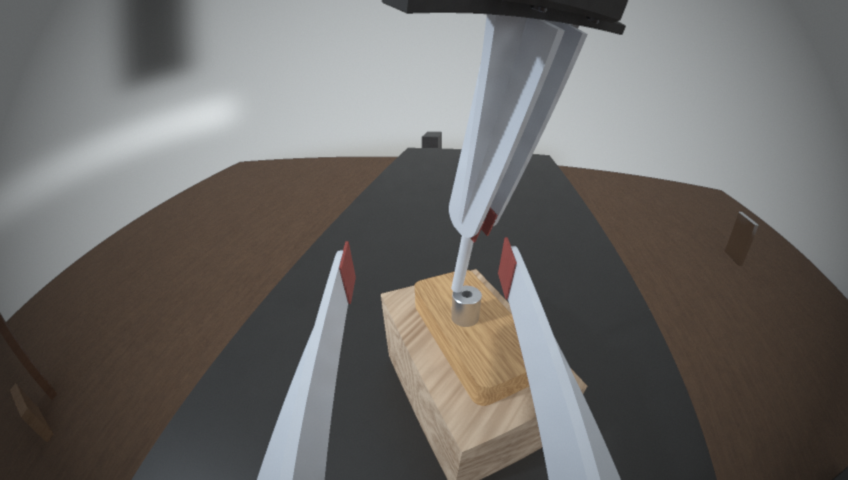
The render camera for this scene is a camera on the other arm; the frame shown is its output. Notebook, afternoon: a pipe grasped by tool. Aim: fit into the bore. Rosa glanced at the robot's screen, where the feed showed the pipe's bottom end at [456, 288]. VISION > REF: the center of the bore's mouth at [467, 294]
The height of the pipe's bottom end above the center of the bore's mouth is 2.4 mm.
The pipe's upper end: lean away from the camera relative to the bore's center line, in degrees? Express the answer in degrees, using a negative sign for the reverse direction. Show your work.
If it were straight, the pipe would be seen about 52° from end-on
It's seen about 43° from end-on
Its upper end leans 52 - 43 = 9° towards the camera, so its tip points away from the camera
So: -9
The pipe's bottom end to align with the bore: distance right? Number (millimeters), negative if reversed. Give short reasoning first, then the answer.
Tip at [456, 288], bore at [467, 294]
Gap along the axis ≈ 2.4 mm
Pushed straight in, it lands at [456, 291]
Its miss has a component of 10.6 px left
Scale that way ≈ 1.43 px/mm
Offset = 10.6 / 1.43 = 7.4 mm
So: 7.4
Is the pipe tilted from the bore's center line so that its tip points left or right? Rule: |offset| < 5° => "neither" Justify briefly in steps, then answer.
Tip at [456, 288]
30 mm back along its center line: [463, 256]
If it were straight, that would be at [458, 251]
The difference has a component of 5.7 px right
At about 1.56 px/mm, that's 5.7 / 1.56 = 3.7 mm
Its upper end leans asin(3.7 / 30) = 7° that way, so its tip points left
So: Left
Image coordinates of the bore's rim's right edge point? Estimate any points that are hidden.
[472, 294]
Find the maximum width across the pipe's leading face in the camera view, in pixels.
11
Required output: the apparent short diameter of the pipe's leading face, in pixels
8
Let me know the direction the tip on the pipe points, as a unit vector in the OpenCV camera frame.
[-0.08, 0.77, 0.63]
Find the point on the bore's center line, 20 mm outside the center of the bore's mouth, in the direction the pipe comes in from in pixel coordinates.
[468, 270]
